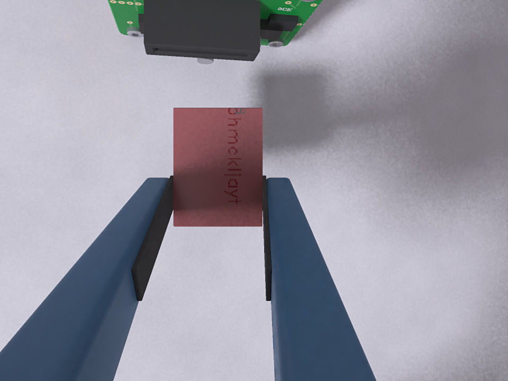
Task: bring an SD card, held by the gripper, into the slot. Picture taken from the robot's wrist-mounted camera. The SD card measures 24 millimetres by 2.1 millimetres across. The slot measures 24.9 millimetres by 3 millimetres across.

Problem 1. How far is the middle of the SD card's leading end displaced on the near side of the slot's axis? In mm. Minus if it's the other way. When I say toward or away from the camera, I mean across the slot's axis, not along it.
-0.2

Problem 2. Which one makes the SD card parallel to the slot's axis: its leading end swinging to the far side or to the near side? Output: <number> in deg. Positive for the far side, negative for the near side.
0

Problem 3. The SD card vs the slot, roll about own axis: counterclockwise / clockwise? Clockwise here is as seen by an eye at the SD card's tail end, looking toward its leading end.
counterclockwise

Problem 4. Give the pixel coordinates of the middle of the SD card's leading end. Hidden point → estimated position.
[218, 108]

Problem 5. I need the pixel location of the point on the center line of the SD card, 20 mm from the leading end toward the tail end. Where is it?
[218, 182]

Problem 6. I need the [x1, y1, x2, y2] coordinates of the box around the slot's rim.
[154, 48, 248, 58]

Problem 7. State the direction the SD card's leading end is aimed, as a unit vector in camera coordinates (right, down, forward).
[0.00, -1.00, -0.01]

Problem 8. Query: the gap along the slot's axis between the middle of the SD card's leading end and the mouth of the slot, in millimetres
14.5

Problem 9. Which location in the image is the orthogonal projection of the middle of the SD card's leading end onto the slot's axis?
[202, 107]

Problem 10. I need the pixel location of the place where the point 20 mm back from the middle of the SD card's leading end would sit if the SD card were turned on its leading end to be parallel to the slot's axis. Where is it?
[218, 182]

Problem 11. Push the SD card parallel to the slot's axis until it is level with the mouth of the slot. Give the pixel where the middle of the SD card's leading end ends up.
[218, 54]

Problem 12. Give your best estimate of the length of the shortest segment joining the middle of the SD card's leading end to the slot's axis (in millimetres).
4.2
